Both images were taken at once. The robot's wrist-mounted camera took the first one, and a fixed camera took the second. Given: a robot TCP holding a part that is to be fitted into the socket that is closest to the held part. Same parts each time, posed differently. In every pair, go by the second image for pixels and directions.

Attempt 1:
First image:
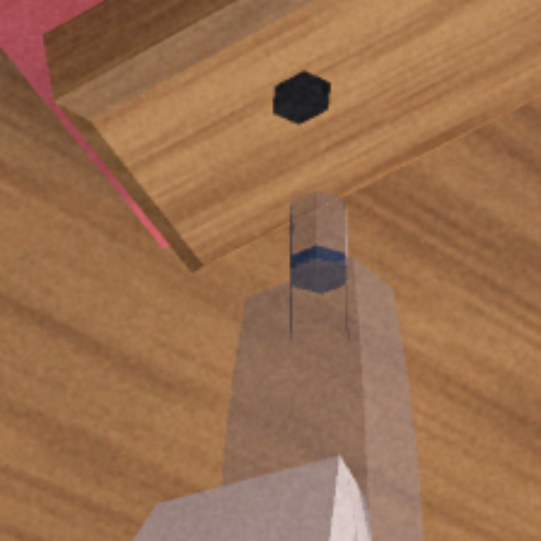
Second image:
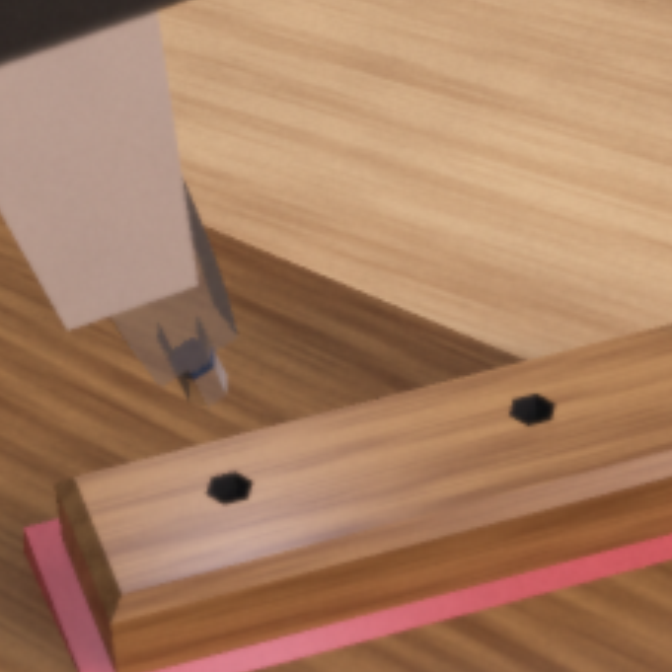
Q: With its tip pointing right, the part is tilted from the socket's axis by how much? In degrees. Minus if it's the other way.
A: 14
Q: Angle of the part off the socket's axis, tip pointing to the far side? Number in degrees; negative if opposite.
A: 10
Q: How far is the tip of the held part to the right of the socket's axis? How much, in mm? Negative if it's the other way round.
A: -1.1
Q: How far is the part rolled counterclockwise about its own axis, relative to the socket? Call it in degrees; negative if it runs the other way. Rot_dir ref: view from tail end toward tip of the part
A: 11
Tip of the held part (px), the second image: (208, 389)
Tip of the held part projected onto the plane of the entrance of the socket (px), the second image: (216, 484)

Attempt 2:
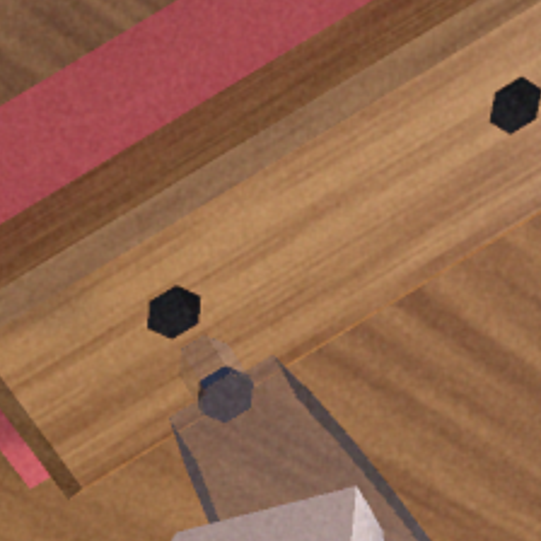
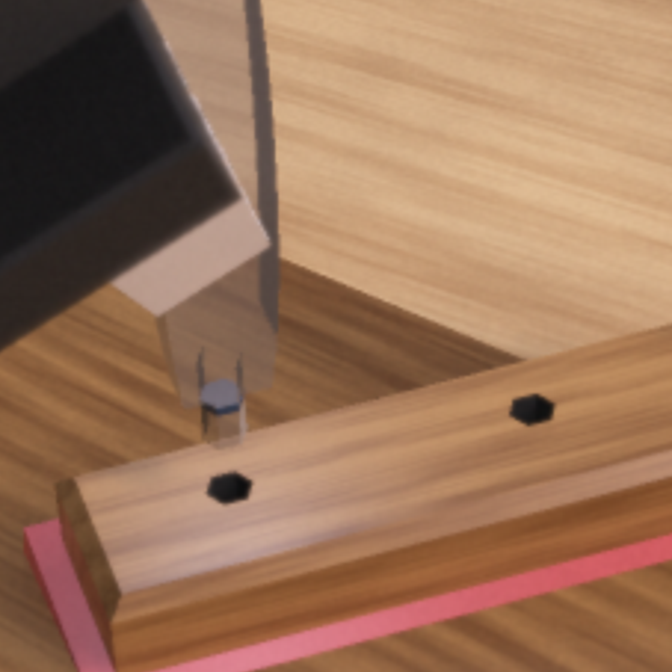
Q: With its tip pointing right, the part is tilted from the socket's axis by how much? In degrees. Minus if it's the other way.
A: 0
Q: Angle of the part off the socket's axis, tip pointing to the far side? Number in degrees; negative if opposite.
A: 0
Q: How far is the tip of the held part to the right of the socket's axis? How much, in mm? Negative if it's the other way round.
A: 0.0
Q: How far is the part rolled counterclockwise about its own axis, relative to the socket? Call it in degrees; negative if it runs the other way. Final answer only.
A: 0
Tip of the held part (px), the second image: (225, 436)
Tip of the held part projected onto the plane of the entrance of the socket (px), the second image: (229, 488)

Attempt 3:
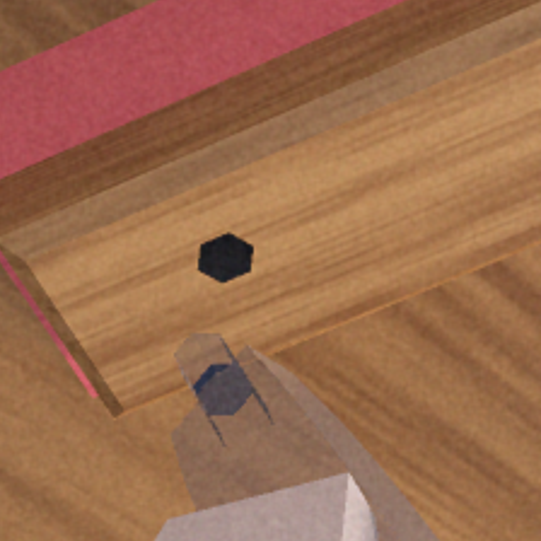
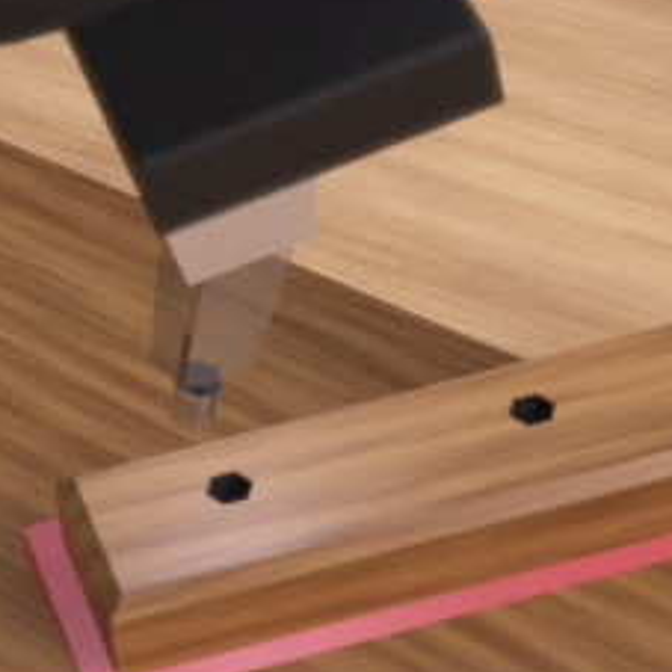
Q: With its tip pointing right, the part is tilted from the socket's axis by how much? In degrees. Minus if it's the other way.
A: -14
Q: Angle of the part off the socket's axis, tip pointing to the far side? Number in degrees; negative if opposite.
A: -3
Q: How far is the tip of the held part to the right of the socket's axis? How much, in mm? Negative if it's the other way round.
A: -3.0
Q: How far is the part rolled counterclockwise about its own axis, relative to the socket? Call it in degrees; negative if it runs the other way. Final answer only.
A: 23
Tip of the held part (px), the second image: (189, 419)
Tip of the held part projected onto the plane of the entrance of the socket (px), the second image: (196, 496)

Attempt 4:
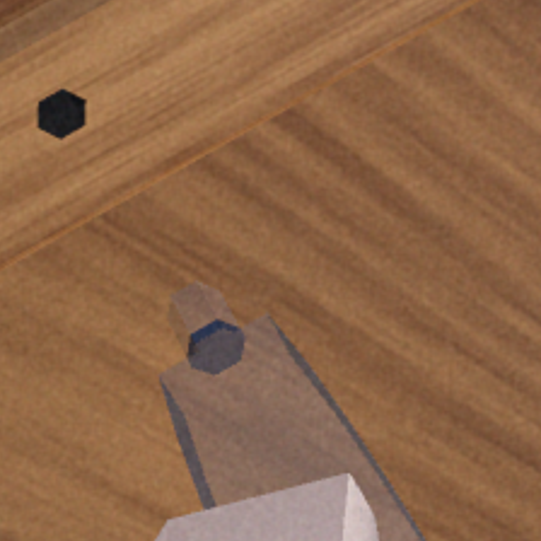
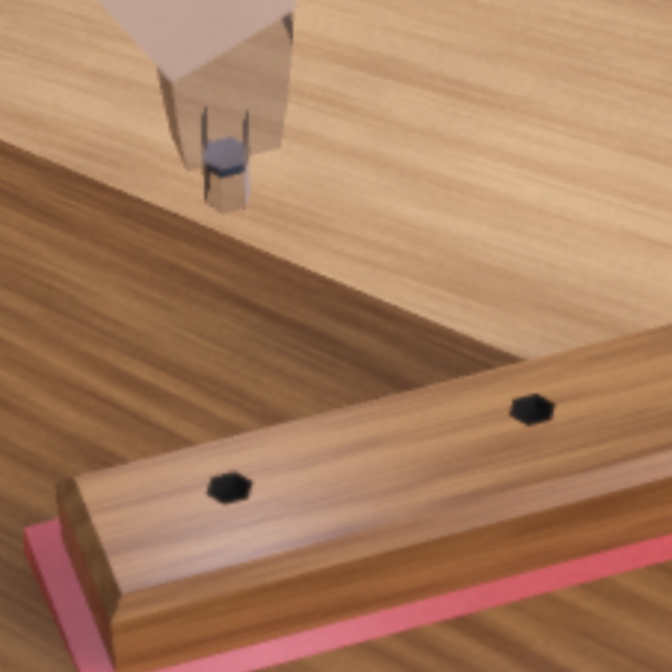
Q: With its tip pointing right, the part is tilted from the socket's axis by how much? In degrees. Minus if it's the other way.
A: -1
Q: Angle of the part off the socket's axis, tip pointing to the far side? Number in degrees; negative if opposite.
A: 6
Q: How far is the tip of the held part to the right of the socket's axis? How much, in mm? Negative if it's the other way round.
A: 1.8
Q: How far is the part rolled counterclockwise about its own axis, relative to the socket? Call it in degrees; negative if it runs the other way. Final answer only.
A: 0
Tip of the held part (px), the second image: (227, 197)
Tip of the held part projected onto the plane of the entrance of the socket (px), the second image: (248, 472)

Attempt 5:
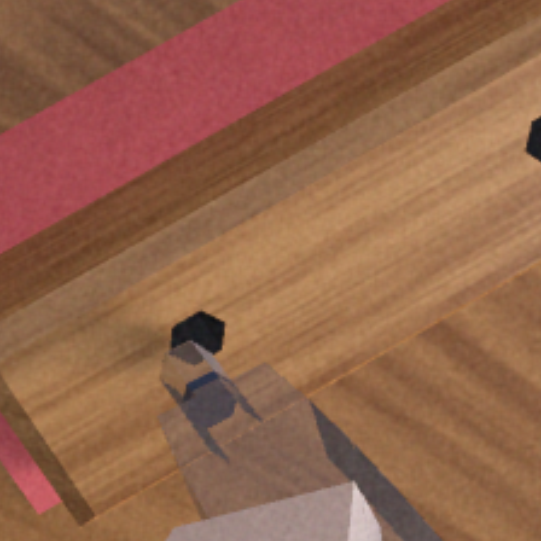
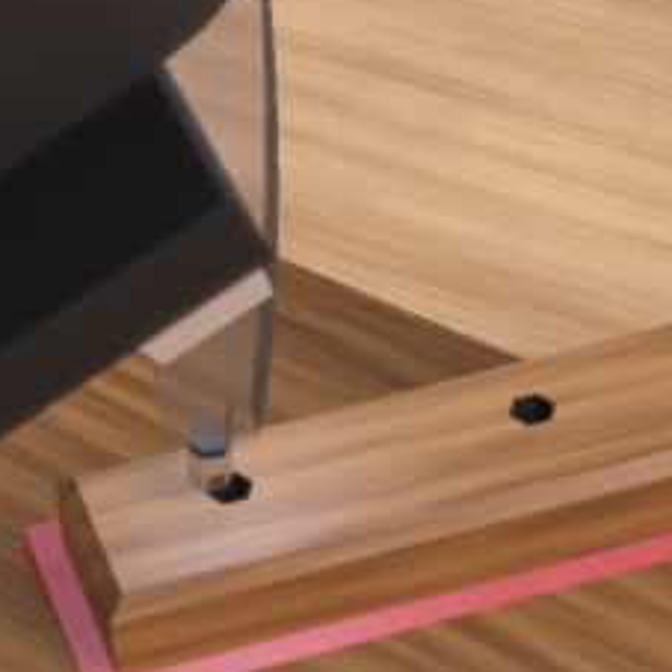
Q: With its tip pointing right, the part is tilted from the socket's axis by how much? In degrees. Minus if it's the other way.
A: -3
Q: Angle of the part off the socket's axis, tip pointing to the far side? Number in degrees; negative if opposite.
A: 0
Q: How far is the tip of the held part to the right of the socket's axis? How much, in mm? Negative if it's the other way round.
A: -1.7
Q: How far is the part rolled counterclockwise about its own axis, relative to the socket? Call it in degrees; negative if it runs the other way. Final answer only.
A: -7
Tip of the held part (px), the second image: (210, 479)
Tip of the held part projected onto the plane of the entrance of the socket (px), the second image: (211, 493)
